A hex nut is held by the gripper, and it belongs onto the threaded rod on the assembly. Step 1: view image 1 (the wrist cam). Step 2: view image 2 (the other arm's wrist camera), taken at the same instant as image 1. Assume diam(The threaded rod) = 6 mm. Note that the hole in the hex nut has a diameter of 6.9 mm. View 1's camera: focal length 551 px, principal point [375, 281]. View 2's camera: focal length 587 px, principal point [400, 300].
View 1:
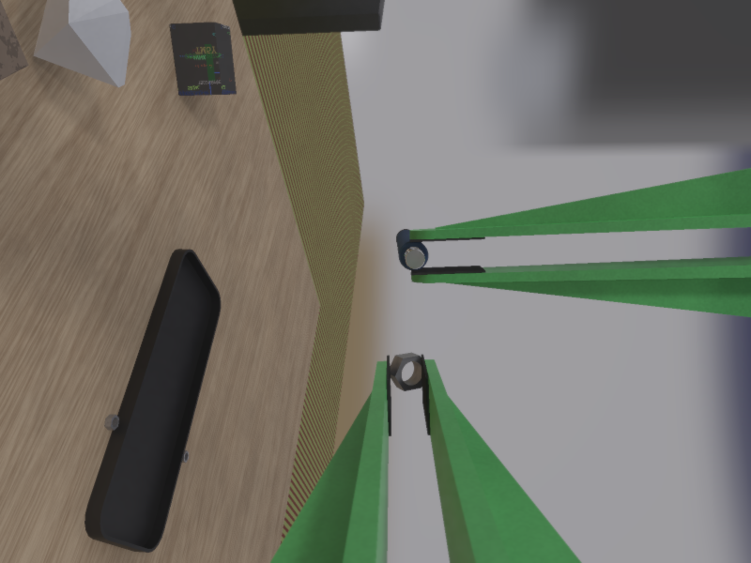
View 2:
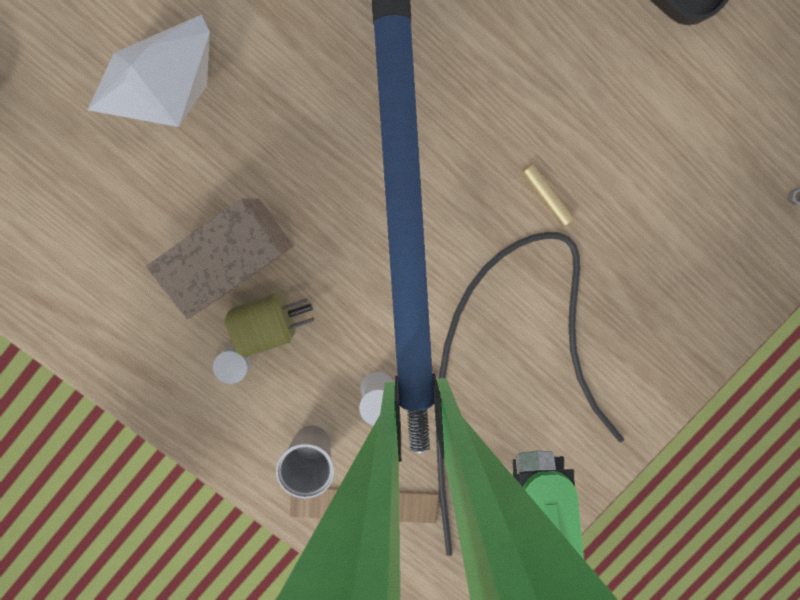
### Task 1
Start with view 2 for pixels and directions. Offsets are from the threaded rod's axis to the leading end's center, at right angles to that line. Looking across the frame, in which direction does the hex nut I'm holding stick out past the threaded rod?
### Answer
To the right.

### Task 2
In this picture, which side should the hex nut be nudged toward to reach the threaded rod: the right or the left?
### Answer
It should be nudged toward the left.

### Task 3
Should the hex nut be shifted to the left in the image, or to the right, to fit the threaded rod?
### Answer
It should be shifted to the left.

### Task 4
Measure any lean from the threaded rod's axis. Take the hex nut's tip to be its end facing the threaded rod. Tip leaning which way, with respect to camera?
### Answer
Away from the camera.

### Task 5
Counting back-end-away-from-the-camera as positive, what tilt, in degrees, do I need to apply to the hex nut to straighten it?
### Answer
28 degrees

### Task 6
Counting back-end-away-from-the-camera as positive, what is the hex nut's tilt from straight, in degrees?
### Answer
-28 degrees

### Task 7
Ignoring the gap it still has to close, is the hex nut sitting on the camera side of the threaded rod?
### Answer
No
